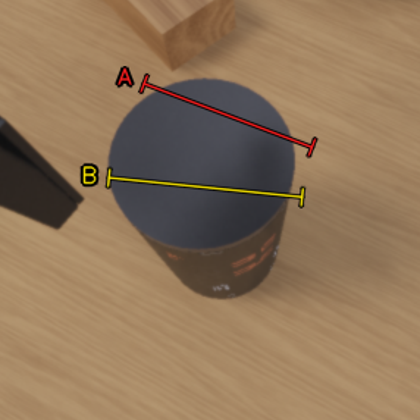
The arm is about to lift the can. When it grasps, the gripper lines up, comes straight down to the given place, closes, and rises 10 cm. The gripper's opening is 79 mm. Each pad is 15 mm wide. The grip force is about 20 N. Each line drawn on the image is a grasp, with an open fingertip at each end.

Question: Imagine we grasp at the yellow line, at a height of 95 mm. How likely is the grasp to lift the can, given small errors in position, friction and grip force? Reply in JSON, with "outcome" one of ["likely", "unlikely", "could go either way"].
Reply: {"outcome": "likely"}
